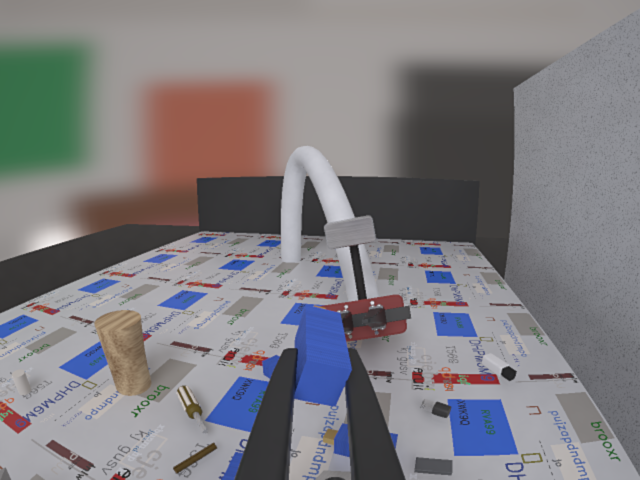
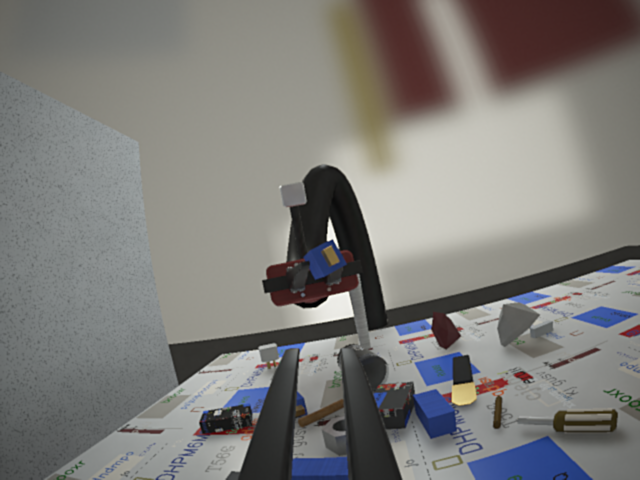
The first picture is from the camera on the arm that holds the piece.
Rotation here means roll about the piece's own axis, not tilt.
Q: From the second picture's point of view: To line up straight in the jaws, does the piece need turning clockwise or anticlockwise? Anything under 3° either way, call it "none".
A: Clockwise
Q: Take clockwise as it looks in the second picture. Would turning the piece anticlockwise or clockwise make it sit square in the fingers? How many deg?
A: Clockwise, 17°
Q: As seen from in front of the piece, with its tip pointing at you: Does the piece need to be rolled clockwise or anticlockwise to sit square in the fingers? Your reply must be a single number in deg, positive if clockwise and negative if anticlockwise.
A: 17
